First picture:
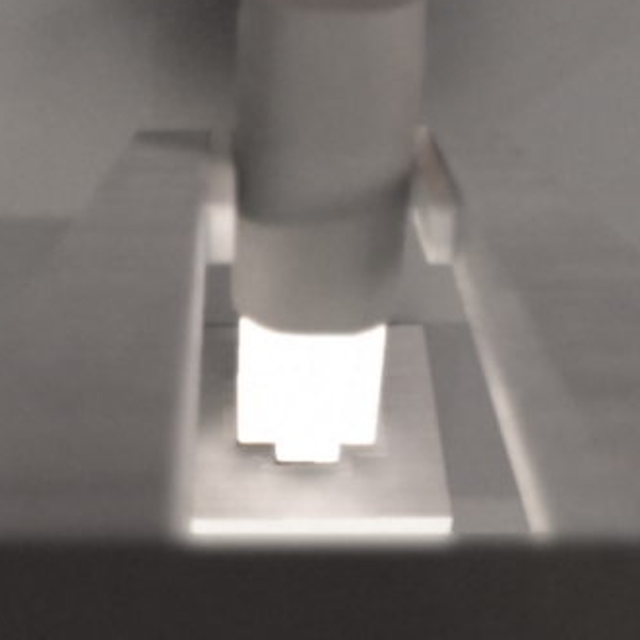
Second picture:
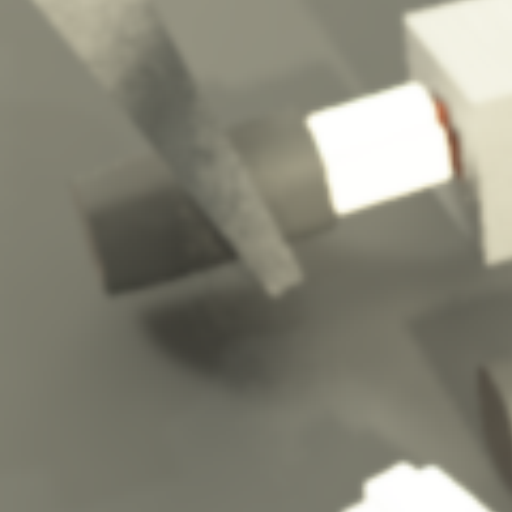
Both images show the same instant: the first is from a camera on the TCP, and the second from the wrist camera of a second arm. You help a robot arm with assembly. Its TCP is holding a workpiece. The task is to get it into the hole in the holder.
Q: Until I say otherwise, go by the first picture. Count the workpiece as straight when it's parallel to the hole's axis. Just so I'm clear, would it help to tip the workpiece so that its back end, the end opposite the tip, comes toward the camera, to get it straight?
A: Yes

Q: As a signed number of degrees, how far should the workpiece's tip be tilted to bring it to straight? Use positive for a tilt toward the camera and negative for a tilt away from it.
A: -4°

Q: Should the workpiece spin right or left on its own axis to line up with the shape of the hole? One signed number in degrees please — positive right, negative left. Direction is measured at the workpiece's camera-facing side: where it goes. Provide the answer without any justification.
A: 1

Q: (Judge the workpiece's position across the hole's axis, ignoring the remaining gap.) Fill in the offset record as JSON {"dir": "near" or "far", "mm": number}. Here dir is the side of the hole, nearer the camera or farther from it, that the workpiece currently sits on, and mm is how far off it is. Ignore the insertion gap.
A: {"dir": "near", "mm": 1.7}

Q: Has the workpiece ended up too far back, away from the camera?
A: No

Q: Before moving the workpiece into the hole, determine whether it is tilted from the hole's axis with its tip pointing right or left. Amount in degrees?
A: left, 1°

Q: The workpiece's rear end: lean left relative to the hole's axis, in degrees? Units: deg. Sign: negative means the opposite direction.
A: -1
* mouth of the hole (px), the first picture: (303, 416)
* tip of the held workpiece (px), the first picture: (304, 417)
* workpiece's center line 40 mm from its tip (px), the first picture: (331, 22)
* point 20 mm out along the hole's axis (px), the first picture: (310, 249)
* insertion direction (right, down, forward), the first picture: [0.00, 0.78, 0.63]
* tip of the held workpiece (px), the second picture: (431, 130)
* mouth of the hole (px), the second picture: (444, 139)
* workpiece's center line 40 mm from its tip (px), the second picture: (125, 228)
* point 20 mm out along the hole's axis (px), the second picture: (294, 179)
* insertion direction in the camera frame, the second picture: [0.94, -0.25, 0.25]
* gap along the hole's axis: 0.17 cm
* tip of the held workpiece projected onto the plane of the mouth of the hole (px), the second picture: (443, 127)
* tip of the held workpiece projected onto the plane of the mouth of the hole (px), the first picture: (304, 430)

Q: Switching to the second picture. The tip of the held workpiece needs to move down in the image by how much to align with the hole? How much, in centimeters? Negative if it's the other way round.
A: 0.15

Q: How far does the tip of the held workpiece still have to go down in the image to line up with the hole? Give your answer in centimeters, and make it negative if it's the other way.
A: 0.15
